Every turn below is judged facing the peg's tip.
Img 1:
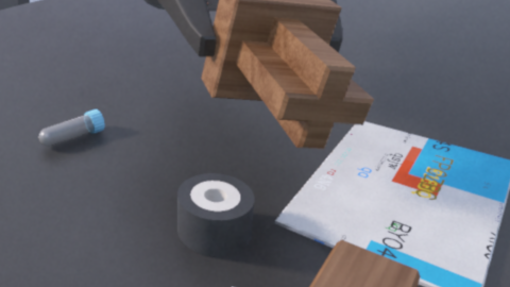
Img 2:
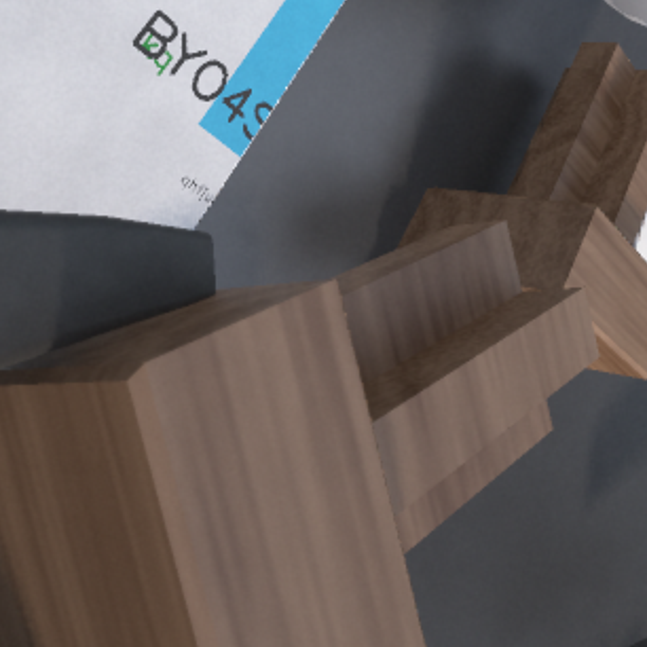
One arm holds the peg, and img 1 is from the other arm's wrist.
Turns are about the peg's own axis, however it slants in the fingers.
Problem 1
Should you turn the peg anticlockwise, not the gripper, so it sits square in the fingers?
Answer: yes

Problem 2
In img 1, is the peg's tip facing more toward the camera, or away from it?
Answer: toward
